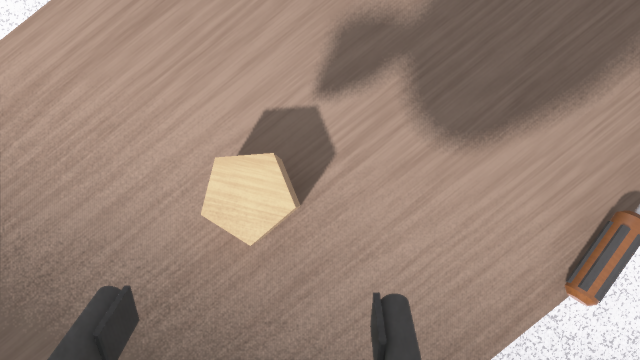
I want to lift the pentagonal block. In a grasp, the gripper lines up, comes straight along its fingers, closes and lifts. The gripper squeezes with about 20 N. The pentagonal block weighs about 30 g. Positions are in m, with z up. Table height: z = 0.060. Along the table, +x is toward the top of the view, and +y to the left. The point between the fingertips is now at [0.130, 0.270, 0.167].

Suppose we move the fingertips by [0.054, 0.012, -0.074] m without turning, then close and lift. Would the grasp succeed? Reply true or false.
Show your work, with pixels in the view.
Open fingertips: [185, 153] and [332, 156]
Their height above the table: 0.033 m
Way in: clear.
The fingers overlap it by 0.005 m from their tips.
Width at the pads: 0.033 m
Once gripped, the pads press on it about 20° from head-on.
Weight: about 30 g
Center of mass: [253, 195]
The pads can hold that.
Answer: true

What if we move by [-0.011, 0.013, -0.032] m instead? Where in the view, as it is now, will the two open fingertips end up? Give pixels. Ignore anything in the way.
[140, 308] and [328, 314]

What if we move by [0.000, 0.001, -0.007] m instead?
[142, 296] and [364, 303]

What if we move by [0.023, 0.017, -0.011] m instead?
[103, 226] and [317, 231]

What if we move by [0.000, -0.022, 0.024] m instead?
[177, 327] and [470, 335]

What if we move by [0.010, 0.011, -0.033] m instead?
[147, 254] and [333, 258]

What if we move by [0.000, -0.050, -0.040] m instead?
[304, 278] and [487, 283]

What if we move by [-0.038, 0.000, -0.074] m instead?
[206, 341] and [356, 346]
